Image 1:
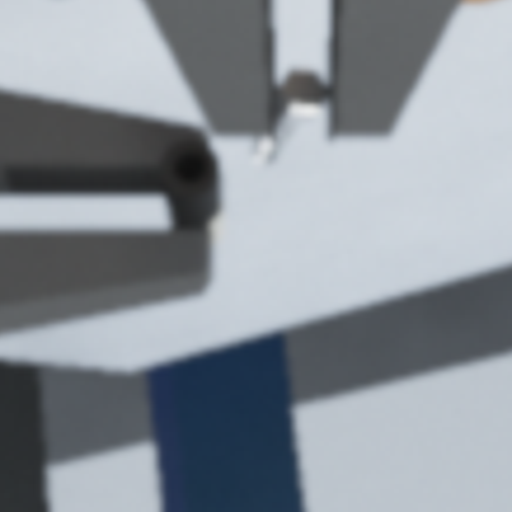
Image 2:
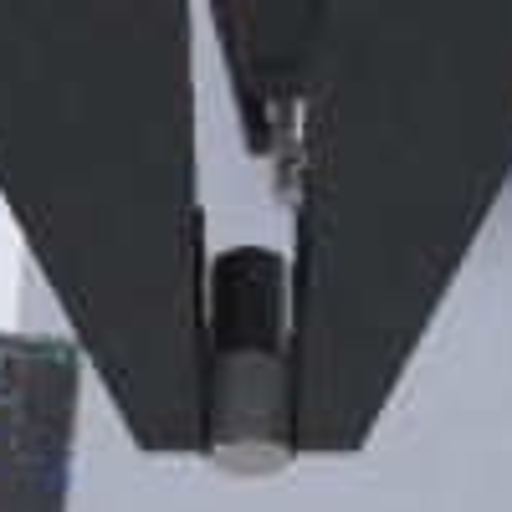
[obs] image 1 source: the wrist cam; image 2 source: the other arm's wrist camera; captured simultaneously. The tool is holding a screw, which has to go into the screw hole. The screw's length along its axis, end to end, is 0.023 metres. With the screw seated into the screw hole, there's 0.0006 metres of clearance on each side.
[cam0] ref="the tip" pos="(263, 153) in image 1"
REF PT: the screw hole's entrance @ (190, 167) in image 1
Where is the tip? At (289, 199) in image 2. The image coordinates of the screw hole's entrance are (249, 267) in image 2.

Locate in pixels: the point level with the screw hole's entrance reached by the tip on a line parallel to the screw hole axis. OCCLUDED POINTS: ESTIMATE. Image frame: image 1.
(264, 199)
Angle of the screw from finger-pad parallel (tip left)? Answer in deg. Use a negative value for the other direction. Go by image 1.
14
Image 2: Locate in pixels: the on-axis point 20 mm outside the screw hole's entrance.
(249, 140)
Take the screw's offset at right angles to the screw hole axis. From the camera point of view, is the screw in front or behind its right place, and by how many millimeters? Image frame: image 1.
In front, 6 mm
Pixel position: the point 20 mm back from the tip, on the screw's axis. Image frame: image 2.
(287, 108)
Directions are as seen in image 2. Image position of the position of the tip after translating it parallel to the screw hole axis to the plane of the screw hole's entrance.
(291, 316)
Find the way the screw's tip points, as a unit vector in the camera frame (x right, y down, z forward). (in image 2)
[0.00, 0.73, -0.68]
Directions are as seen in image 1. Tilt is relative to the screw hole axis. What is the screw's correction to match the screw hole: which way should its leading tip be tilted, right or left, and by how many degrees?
Right, 13 degrees
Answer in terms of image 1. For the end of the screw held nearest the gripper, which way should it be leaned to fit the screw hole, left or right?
left
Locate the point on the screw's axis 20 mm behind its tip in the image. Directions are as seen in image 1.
(298, 98)
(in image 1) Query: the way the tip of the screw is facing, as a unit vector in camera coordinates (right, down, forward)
[-0.24, 0.36, 0.90]
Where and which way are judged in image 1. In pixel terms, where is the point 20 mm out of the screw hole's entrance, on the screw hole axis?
(183, 116)
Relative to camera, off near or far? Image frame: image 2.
Far
